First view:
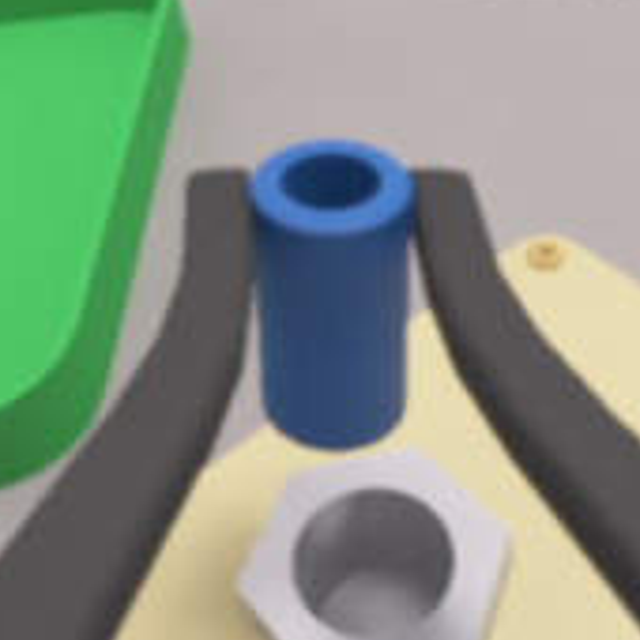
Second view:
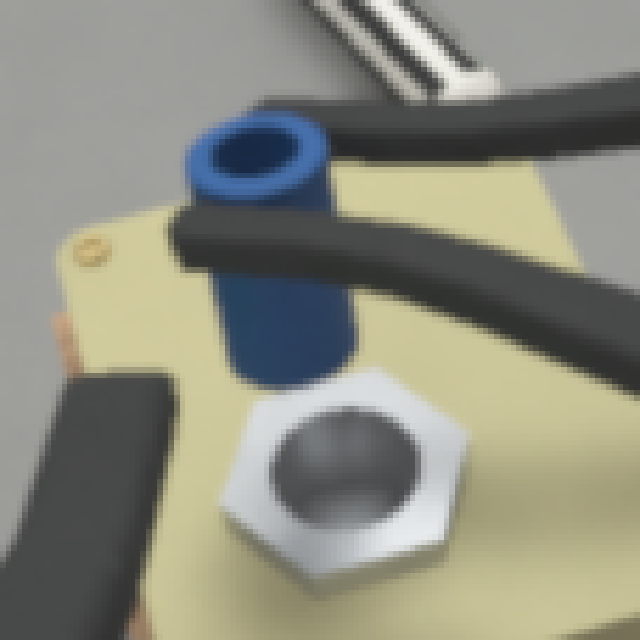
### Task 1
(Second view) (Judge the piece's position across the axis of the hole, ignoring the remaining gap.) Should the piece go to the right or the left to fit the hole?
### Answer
It should go to the right.

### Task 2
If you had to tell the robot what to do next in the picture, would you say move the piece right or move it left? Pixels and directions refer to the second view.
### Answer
I'd say move it right.

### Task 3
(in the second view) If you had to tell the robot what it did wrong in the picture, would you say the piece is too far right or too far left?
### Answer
I'd say it's too far left.

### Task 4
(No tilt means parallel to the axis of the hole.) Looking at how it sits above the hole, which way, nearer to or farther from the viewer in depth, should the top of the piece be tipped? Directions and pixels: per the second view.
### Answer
Toward the viewer

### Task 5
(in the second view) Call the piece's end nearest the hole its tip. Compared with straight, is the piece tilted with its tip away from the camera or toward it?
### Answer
It's tilted with its tip toward the camera.

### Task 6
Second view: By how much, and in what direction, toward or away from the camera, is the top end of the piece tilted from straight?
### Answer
11.1° away from the camera

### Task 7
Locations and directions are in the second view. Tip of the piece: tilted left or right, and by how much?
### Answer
Right by 2.0°

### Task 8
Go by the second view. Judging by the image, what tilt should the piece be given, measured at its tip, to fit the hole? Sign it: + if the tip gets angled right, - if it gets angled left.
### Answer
-2.0°

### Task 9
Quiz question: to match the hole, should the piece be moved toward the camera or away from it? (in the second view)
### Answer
Toward it

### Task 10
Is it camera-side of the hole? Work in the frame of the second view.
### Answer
No.
